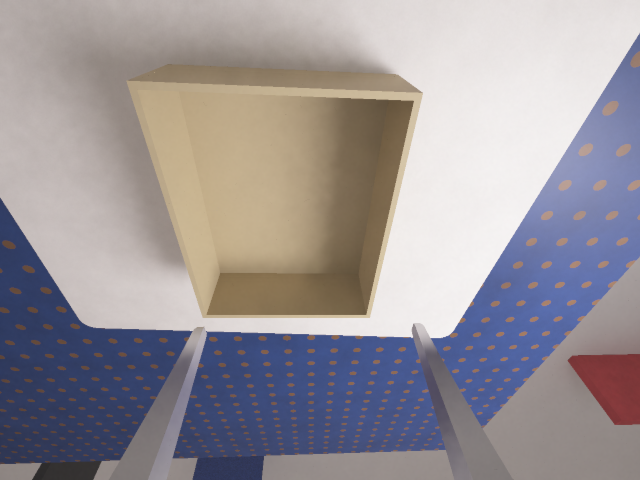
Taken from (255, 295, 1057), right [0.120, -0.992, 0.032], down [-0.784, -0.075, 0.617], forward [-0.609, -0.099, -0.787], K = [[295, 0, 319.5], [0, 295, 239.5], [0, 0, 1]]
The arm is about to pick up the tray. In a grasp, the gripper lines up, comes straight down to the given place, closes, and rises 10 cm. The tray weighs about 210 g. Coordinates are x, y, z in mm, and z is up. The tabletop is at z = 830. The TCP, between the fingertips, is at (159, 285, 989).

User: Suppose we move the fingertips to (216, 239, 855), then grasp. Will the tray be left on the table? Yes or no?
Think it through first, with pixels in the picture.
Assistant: Open fingertips: (328, 98) and (451, 99)
Their height above the table: 25 mm
Way in: clear.
The fingers overlap it by 31 mm from their tips.
Width at the pads: 3 mm
Once gripped, the pads press on it head-on.
Weight: about 210 g
Center of mass: (287, 206), 114 mm horizontally from the middle of where it's gripped
The pads can hold that.
Answer: No

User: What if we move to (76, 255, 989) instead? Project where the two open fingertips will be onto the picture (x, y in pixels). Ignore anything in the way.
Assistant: (279, 421) and (418, 417)

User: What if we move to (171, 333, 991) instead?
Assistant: (50, 307) and (289, 303)

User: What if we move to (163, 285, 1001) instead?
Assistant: (194, 354) and (425, 349)

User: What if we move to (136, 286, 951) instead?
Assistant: (229, 295) and (378, 293)

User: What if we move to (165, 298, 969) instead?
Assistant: (185, 278) and (375, 276)

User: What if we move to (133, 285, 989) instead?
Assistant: (212, 366) and (393, 362)

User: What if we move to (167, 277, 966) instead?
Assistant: (239, 275) and (422, 273)

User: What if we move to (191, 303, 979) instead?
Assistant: (147, 247) and (383, 245)
